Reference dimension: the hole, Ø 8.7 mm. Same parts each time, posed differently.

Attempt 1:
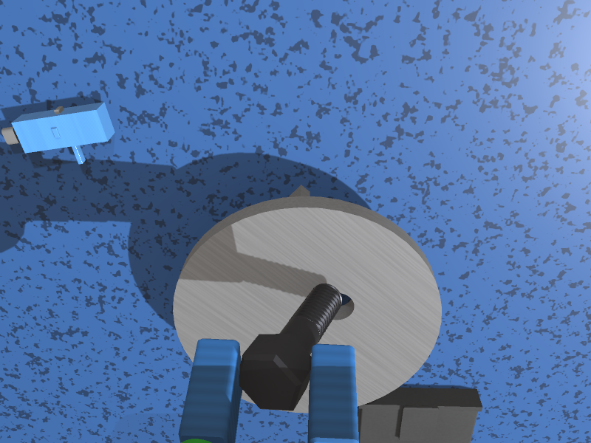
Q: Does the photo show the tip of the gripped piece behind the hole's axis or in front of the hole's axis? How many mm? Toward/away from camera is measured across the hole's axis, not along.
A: in front, 5.4 mm
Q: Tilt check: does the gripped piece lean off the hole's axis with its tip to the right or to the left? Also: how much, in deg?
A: right, 20.0°

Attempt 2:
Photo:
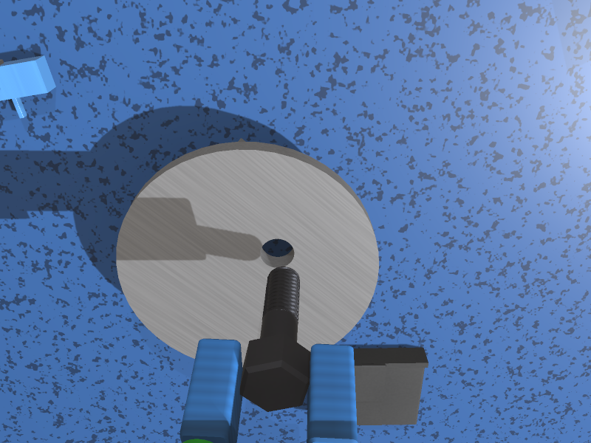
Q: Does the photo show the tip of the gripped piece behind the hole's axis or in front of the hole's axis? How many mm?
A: behind, 0.7 mm
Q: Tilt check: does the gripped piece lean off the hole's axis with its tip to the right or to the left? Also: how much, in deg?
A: right, 2.9°

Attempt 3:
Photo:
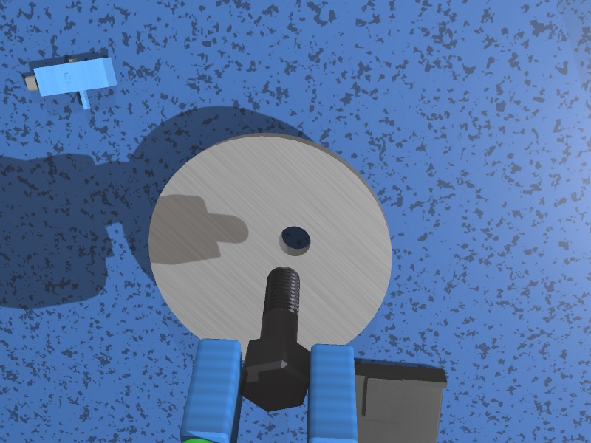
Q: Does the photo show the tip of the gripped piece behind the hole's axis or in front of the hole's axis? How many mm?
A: behind, 2.2 mm
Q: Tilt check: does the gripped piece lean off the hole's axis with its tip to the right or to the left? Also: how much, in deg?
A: left, 8.4°

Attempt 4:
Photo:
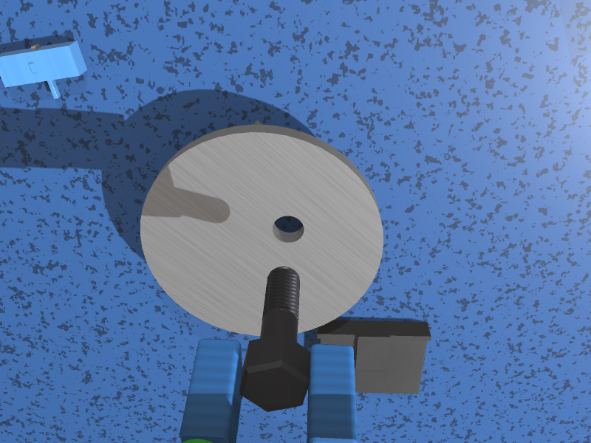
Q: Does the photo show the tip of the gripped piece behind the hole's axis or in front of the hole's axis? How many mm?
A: 0.0 mm
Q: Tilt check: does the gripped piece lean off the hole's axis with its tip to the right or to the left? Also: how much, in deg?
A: 0.0°

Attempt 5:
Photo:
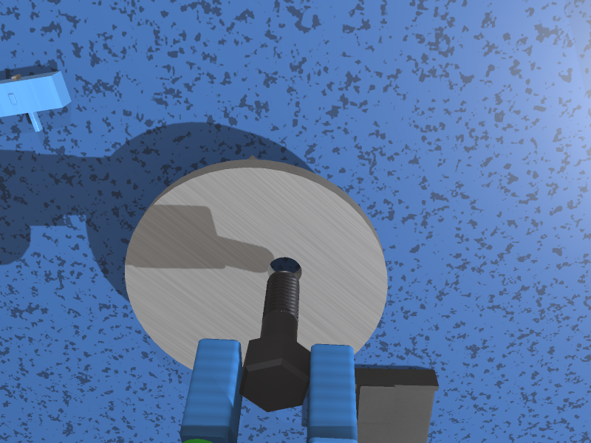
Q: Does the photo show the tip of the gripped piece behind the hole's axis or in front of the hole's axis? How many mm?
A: in front, 1.5 mm
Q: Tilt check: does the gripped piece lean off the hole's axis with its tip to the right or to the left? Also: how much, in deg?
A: left, 0.1°

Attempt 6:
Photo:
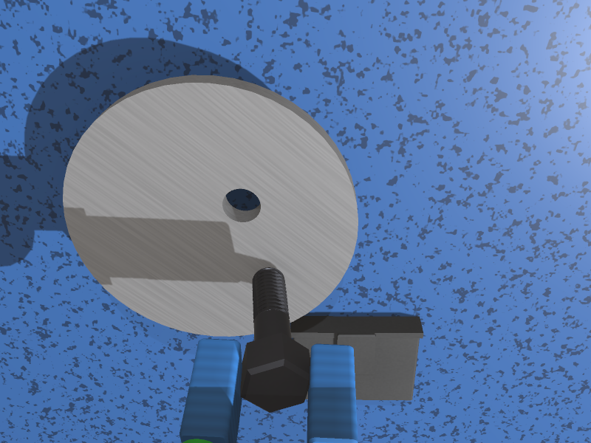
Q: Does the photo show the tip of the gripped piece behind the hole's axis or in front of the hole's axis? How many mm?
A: behind, 17.8 mm
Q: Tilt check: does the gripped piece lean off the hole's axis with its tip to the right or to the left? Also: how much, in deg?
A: left, 6.8°

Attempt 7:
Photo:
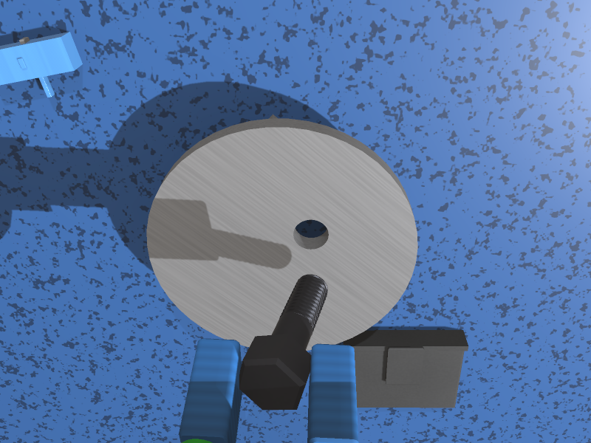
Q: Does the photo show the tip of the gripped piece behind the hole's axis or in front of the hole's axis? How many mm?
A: behind, 8.9 mm
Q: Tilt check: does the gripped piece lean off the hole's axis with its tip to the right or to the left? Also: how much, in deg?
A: right, 13.3°

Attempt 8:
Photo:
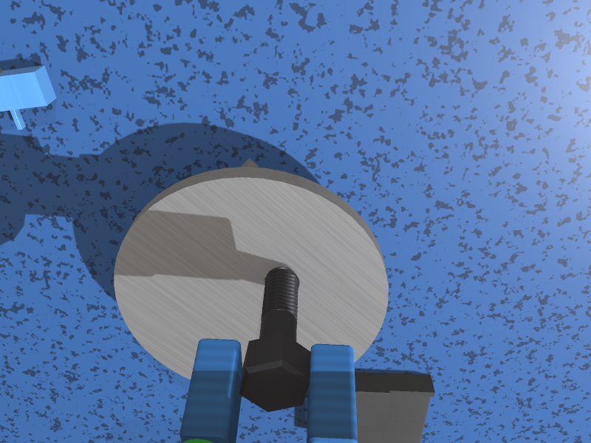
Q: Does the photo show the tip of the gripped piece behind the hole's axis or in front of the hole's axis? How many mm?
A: in front, 1.9 mm
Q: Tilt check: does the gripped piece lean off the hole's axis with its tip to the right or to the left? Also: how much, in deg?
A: left, 0.5°
